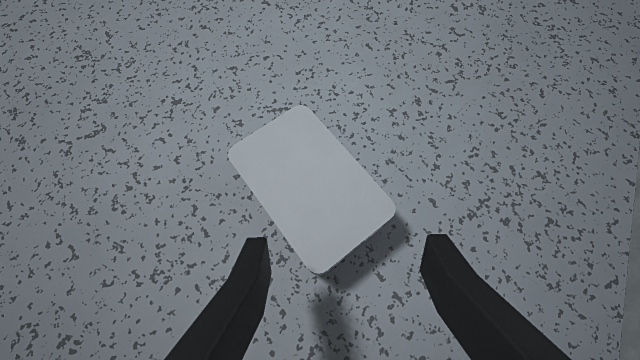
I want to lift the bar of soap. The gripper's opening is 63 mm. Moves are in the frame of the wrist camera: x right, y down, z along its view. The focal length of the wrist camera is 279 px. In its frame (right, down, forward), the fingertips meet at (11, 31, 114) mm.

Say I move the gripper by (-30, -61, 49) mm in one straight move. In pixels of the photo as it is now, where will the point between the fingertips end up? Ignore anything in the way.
(287, 129)

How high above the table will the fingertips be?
25 mm

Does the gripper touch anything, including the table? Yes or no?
Yes
